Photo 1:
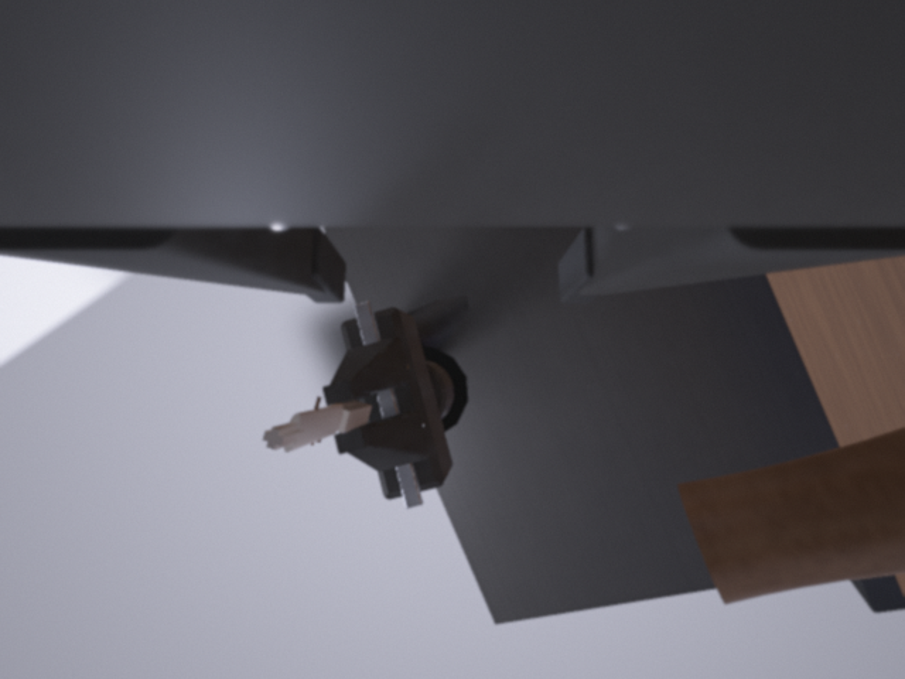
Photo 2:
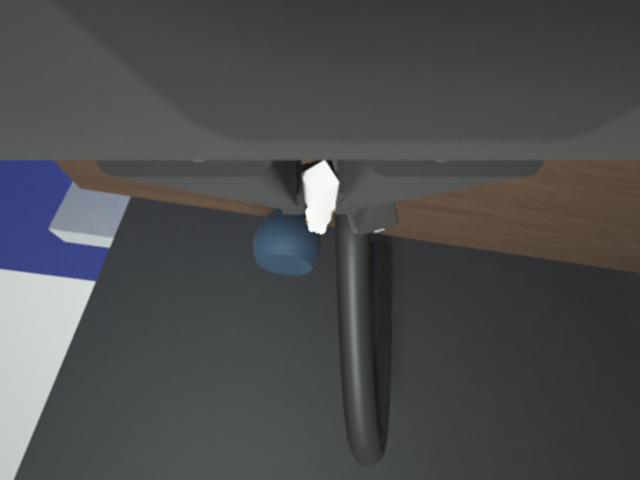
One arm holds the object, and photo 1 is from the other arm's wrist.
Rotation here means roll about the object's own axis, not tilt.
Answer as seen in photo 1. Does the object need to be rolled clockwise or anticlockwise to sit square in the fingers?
Anticlockwise
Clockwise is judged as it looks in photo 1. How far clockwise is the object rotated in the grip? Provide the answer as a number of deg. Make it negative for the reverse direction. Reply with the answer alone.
+31.1
